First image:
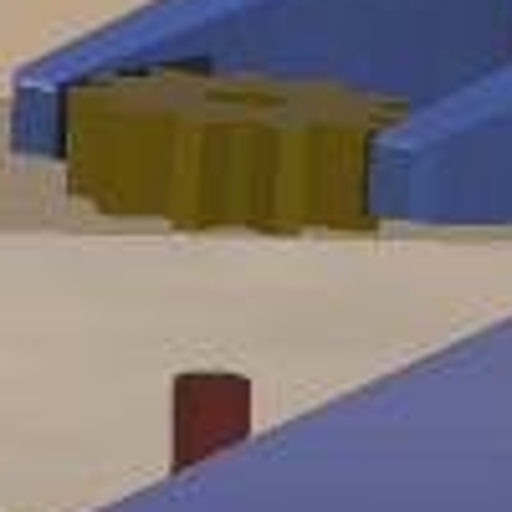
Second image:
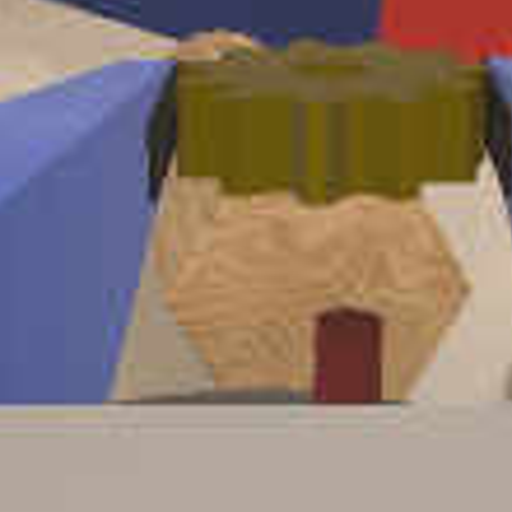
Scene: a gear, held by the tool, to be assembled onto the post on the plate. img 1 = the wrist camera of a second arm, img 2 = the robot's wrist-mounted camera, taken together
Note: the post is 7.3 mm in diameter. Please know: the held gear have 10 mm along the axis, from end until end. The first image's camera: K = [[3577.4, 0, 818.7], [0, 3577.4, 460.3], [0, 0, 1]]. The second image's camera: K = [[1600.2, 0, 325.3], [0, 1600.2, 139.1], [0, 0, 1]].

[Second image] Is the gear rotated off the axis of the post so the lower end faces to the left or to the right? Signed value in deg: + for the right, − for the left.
1

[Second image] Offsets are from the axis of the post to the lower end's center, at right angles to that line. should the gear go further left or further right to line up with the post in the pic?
further right

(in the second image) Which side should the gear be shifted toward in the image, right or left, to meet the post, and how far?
Right, 2.2 mm
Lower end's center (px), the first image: (240, 201)
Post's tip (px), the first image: (212, 379)
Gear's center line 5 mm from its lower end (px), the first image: (243, 148)
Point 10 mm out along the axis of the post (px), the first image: (215, 274)
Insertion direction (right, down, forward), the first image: [-0.07, 0.97, 0.24]
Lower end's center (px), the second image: (331, 161)
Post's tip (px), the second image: (348, 320)
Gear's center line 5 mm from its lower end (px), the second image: (331, 113)
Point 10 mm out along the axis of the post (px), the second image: (351, 228)
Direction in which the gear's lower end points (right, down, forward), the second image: [0.00, 0.97, 0.25]
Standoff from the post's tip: 17.2 mm
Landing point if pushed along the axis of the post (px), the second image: (327, 320)
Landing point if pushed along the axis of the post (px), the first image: (233, 382)
